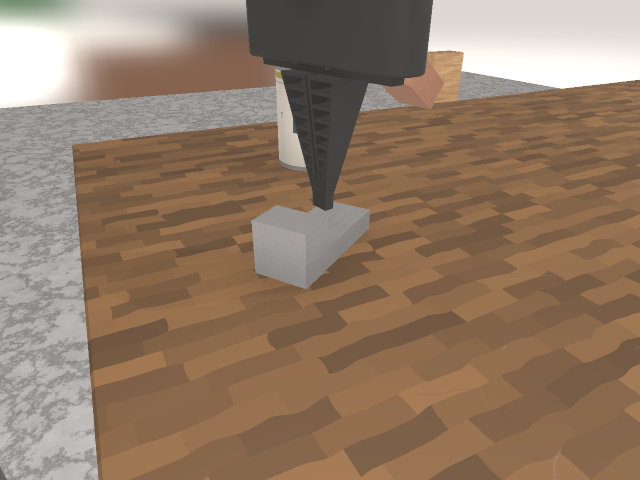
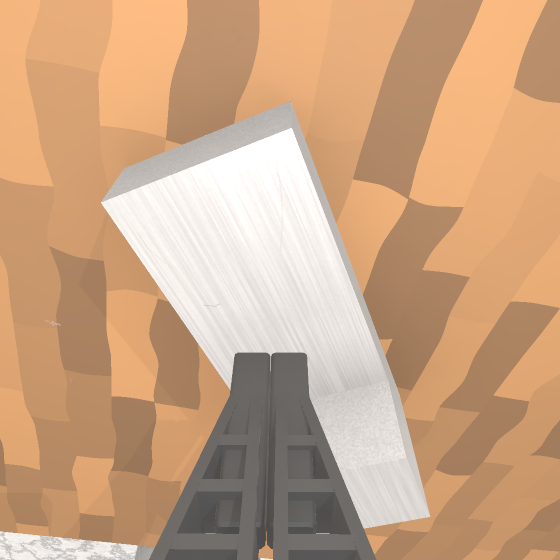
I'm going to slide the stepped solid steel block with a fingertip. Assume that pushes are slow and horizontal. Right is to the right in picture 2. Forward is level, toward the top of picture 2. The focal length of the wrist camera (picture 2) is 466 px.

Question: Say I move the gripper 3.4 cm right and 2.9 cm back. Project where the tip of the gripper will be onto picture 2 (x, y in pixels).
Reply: [406, 443]

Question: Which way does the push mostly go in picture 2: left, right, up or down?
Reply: right

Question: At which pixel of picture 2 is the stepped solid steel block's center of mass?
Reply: [300, 361]

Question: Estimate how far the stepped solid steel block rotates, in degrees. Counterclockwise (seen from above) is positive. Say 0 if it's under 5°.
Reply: -12

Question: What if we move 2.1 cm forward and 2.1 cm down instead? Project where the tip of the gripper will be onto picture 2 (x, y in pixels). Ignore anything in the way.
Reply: [272, 234]

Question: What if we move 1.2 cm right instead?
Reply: [325, 364]

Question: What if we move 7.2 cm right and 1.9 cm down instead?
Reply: [559, 309]

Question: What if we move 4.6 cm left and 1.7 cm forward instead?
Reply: [35, 302]
